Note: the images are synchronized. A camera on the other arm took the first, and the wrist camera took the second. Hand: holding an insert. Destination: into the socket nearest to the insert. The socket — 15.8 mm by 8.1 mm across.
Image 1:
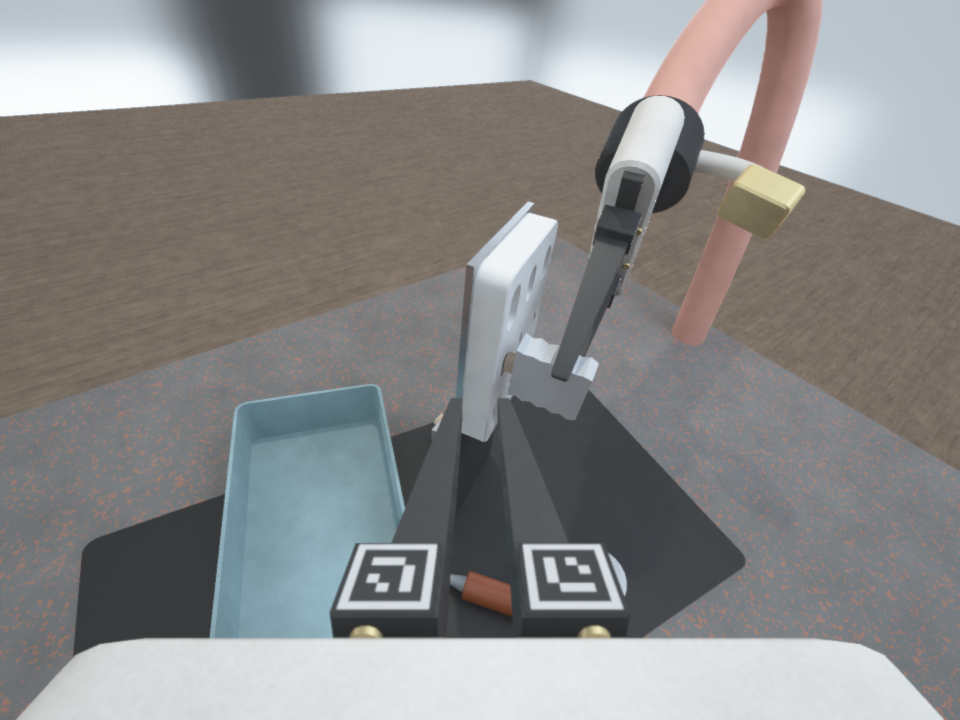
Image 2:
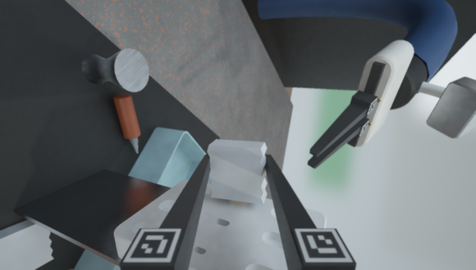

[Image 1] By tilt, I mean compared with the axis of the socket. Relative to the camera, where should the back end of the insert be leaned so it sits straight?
Toward the camera
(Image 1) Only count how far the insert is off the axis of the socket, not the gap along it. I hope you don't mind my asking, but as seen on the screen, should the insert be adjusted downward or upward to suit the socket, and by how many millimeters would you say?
Downward, 2.5 mm
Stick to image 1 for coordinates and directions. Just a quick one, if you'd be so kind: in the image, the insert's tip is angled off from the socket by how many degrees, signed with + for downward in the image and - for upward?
-1.7°
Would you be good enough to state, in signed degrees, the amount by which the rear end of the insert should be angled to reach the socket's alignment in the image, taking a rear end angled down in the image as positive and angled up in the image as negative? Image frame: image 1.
-1.7°
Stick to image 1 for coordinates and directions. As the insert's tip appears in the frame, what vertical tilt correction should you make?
Tip tilted down
